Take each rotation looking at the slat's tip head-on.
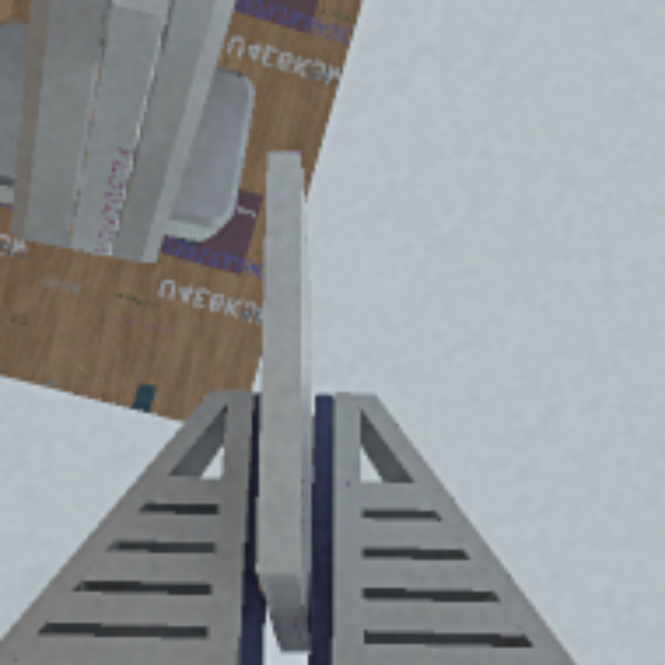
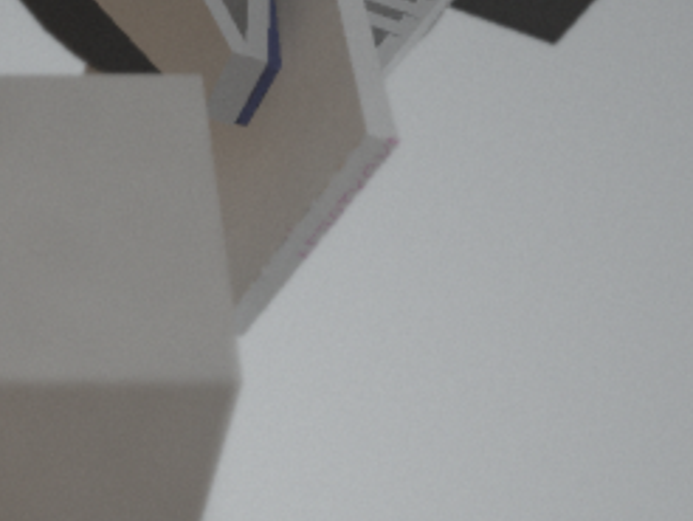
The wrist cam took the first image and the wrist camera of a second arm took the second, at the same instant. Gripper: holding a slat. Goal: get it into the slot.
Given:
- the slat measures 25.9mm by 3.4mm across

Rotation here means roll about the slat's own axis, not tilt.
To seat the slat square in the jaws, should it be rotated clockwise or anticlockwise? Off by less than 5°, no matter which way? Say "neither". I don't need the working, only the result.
neither
